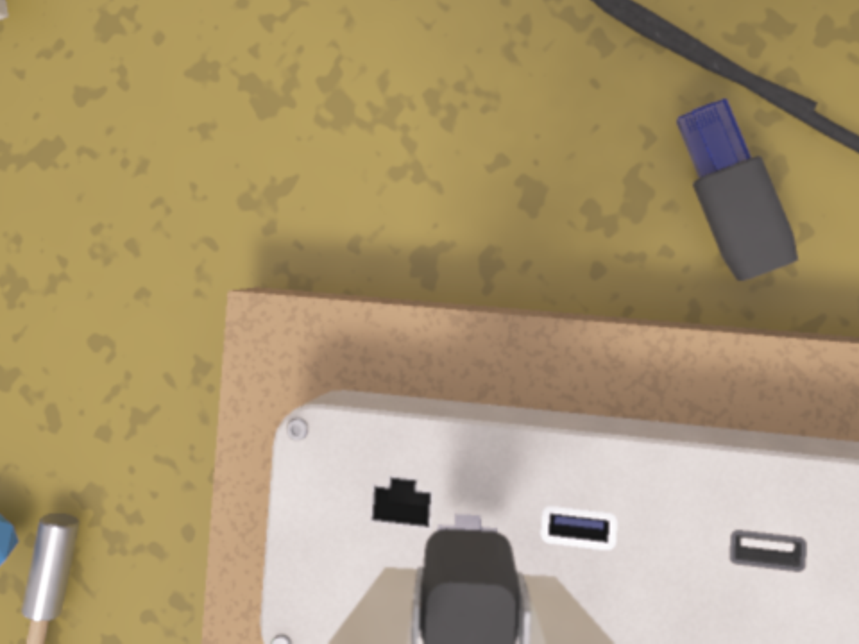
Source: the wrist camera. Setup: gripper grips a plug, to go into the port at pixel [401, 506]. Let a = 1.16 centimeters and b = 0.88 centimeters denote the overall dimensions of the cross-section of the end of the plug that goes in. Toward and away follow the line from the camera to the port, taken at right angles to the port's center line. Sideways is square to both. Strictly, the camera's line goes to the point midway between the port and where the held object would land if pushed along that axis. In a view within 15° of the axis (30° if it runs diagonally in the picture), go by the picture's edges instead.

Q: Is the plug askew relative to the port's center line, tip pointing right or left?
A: left
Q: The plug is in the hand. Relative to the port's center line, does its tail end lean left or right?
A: right
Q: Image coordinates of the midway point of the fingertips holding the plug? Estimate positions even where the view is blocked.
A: (468,593)
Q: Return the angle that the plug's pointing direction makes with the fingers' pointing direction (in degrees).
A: 0
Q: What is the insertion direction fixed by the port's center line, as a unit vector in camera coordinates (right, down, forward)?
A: [0.17, 0.03, 0.99]
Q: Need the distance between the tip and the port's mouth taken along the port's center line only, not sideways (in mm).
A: 9.8
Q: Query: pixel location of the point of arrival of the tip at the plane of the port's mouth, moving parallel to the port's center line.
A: (473,527)
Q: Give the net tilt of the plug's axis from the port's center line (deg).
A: 9
